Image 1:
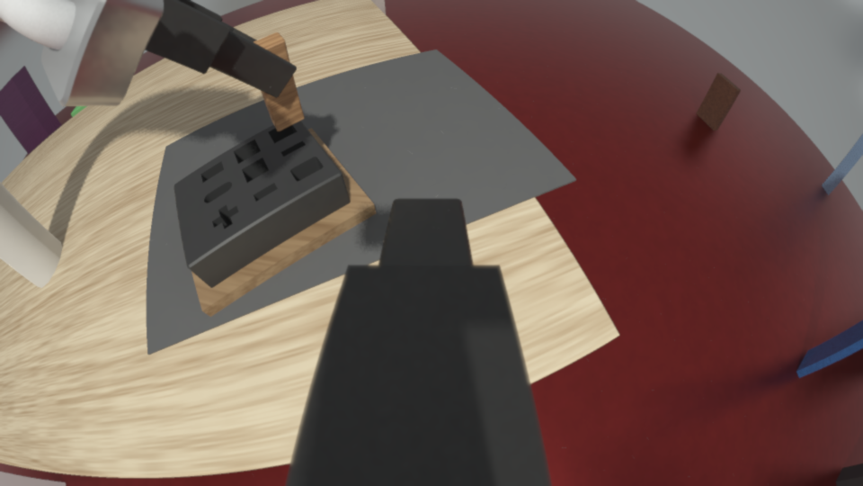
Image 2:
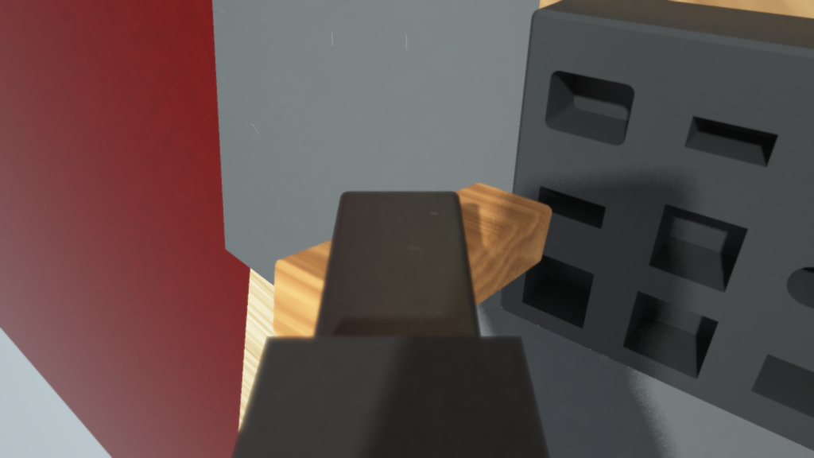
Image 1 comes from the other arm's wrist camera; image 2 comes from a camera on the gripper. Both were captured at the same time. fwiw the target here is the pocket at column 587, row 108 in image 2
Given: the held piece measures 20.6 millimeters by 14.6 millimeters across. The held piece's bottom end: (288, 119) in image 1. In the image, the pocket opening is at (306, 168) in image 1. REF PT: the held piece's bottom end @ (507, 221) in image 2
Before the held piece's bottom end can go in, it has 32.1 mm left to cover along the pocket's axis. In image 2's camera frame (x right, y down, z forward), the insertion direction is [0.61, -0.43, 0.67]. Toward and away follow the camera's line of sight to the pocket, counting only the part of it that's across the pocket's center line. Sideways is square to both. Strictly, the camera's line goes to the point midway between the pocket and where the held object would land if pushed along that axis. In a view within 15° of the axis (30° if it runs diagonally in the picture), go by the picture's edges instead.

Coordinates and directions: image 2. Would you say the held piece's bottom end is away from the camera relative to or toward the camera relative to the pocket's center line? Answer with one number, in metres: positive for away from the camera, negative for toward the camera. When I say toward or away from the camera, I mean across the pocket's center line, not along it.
0.0169
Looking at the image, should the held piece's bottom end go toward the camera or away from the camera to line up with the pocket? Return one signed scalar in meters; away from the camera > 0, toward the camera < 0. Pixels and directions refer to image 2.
-0.0169
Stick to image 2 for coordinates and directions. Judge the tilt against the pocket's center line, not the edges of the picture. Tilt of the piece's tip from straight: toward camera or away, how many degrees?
Away, 8.9°
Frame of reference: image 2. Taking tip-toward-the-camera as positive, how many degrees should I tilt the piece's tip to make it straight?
8.9 degrees
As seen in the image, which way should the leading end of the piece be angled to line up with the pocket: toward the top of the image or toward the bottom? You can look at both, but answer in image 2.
top
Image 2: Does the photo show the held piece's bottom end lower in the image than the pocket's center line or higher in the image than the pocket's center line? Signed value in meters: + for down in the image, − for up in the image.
0.0101
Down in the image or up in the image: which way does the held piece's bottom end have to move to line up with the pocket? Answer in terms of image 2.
Up
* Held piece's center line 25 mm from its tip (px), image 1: (279, 92)
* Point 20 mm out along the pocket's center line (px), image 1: (298, 147)
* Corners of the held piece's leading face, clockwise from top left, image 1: (272, 120), (297, 108), (304, 118), (278, 131)
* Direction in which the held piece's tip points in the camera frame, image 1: [-0.10, 0.39, 0.91]
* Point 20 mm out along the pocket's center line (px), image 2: (552, 132)
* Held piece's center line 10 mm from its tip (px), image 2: (487, 232)
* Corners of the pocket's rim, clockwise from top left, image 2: (551, 68), (636, 86), (623, 147), (544, 127)
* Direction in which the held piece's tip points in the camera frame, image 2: [0.60, -0.25, 0.76]
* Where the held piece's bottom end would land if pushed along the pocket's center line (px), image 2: (565, 173)
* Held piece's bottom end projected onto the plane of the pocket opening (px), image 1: (300, 153)
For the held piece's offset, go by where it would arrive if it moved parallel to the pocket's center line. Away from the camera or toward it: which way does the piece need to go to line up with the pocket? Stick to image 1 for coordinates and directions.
toward
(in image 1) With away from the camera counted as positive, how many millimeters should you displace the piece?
-19.6 mm
